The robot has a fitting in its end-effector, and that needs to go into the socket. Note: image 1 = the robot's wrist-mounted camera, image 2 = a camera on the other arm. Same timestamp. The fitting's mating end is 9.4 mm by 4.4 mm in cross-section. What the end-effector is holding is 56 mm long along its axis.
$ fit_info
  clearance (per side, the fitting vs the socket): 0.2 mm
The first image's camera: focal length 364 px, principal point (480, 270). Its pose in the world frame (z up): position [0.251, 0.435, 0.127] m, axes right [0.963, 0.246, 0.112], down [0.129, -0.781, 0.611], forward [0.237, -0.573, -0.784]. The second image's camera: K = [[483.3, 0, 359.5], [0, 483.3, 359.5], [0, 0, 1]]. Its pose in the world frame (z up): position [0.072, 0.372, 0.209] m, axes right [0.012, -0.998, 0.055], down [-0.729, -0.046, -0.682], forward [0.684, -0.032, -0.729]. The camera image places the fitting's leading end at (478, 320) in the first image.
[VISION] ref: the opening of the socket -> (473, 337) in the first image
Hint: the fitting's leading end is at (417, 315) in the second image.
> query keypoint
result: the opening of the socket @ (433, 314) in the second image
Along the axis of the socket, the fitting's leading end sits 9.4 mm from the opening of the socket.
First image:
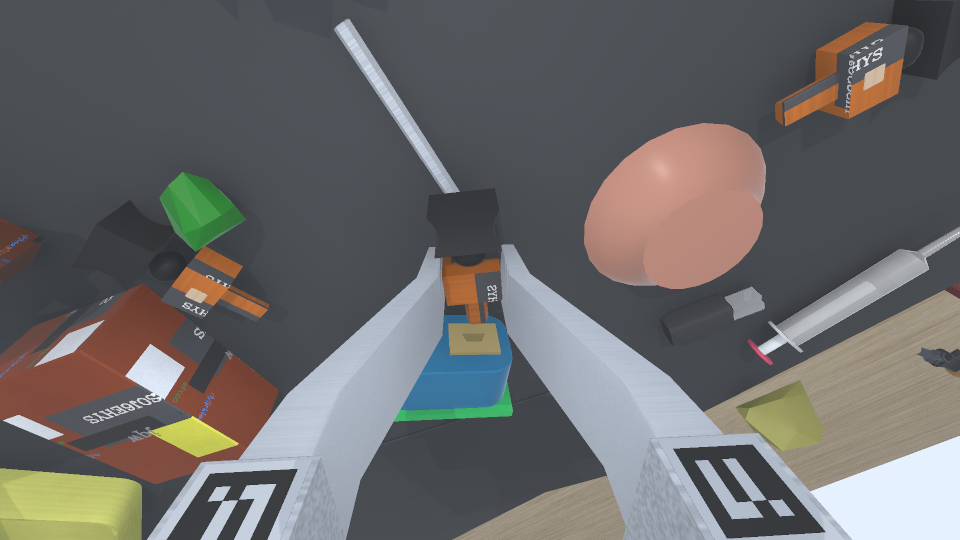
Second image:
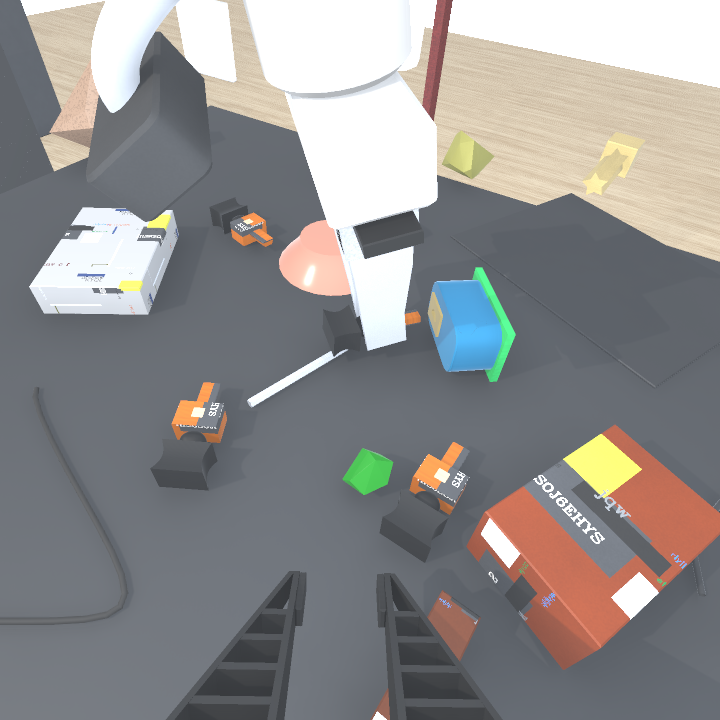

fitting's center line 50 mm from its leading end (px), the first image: (464, 217)
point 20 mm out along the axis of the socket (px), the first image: (478, 303)
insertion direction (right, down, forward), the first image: [-0.11, 0.79, 0.60]
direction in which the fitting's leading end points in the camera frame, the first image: [0.09, 0.78, 0.61]
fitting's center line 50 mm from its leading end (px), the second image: (337, 331)
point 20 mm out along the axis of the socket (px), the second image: (401, 316)
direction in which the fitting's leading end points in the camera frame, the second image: [0.95, -0.20, 0.25]
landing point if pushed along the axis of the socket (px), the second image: (433, 314)
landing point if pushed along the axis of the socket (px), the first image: (475, 335)
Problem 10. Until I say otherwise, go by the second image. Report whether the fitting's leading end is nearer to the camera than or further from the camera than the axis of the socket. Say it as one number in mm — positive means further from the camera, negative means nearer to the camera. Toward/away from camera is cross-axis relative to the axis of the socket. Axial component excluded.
1
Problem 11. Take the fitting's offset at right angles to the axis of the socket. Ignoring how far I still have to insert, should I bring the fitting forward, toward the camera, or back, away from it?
I should bring it forward.
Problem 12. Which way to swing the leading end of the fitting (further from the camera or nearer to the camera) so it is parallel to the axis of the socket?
nearer
